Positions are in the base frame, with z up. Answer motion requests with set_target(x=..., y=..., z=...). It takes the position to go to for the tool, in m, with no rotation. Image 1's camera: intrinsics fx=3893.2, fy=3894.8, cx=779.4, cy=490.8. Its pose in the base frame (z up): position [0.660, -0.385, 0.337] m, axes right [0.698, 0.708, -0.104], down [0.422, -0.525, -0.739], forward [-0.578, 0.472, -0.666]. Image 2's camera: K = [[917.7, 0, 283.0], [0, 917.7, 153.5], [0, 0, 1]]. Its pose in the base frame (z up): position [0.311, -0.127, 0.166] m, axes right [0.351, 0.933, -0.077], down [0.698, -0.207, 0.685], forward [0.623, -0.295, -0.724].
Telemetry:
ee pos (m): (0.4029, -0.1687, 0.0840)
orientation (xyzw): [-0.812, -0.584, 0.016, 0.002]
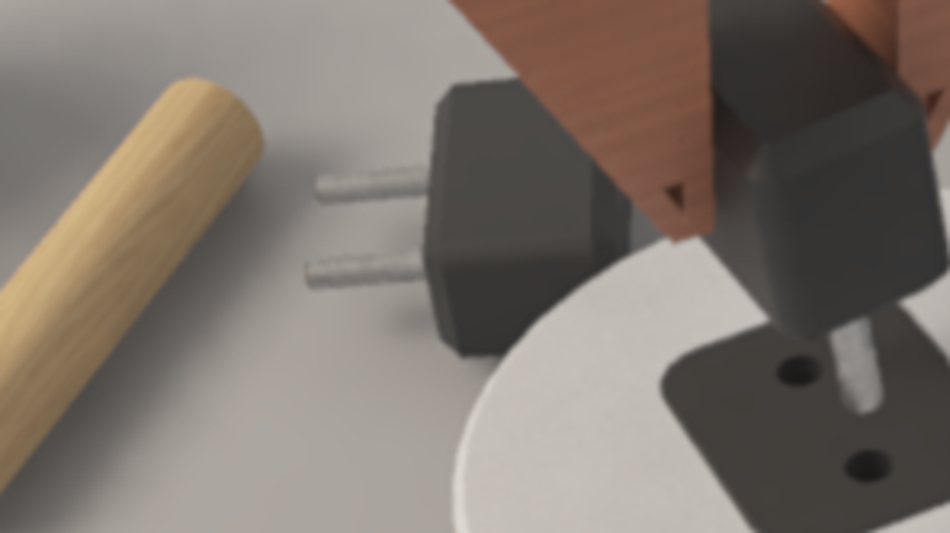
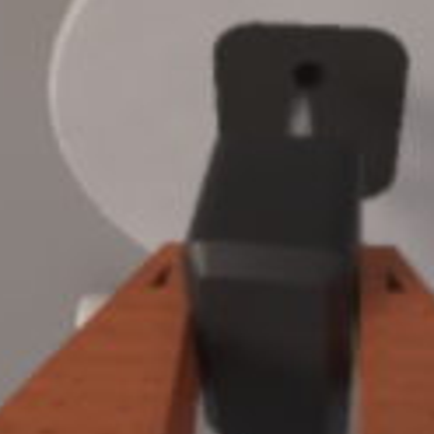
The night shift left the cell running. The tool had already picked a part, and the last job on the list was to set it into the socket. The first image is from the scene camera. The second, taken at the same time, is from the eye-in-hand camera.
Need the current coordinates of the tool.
(0.4029, -0.1687, 0.0840)
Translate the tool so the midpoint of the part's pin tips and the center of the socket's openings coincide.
set_target(x=0.4033, y=-0.1690, z=0.0757)
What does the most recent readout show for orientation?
[-0.812, -0.584, 0.016, 0.002]
